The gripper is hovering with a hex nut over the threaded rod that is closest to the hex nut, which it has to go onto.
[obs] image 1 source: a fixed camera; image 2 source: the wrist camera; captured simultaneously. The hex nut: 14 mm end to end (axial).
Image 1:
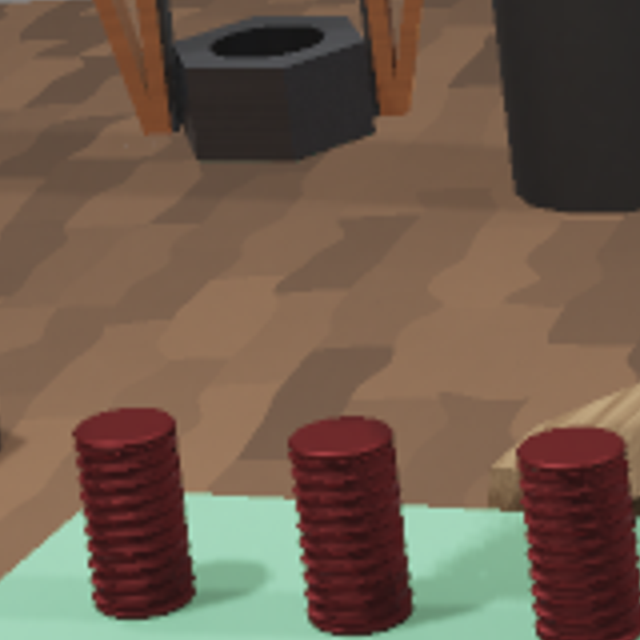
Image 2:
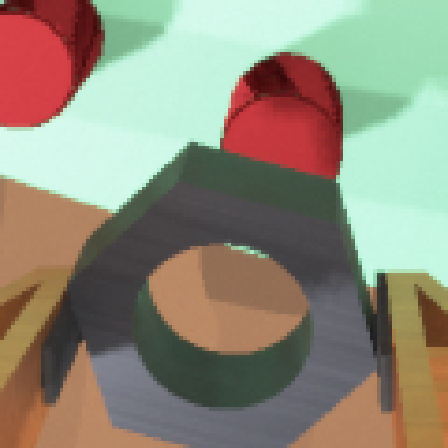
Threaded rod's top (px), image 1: (340, 434)
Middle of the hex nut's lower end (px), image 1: (278, 133)
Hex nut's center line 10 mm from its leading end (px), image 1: (270, 66)
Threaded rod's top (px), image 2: (281, 152)
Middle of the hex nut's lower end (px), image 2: (231, 277)
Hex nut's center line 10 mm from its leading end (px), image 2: (224, 314)
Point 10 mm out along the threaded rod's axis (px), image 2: (278, 173)
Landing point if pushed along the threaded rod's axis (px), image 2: (253, 165)
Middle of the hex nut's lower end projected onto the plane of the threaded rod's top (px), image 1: (314, 439)
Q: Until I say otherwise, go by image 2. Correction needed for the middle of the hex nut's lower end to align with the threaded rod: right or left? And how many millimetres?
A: Right, 3.5 mm
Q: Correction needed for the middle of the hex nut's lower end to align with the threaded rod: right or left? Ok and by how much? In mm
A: Right, 3.5 mm
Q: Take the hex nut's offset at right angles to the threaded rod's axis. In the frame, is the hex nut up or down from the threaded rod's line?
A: It's down from the line in the frame.
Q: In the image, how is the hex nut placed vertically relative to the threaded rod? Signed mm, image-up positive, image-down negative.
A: -1.7 mm
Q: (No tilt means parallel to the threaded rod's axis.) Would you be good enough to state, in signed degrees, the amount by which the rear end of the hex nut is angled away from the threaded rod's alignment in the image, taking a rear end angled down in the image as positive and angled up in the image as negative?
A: +2.1°
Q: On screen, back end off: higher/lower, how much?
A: Lower, 2.1°
